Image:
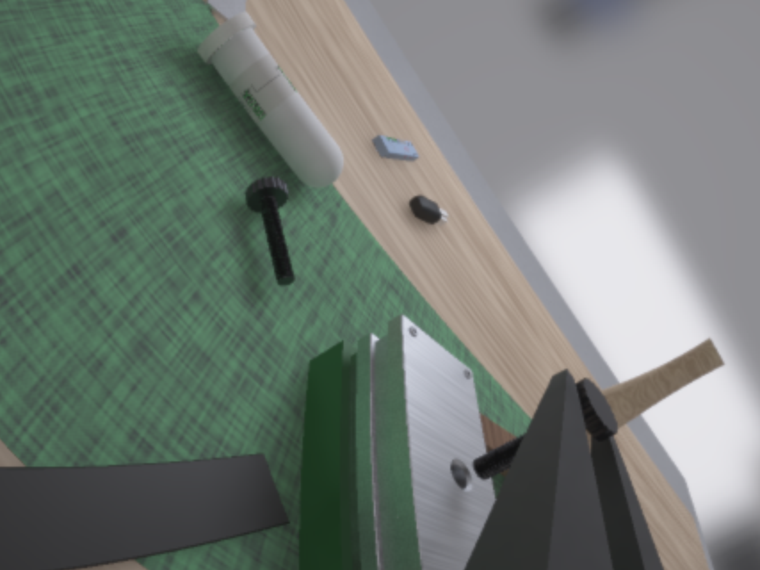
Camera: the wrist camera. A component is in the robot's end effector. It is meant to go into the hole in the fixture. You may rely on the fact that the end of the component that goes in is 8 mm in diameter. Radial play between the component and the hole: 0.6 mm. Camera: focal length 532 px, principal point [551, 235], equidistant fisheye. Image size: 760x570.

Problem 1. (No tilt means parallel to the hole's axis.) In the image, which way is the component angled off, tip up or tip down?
Tip down
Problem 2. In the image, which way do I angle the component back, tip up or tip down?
Tip up
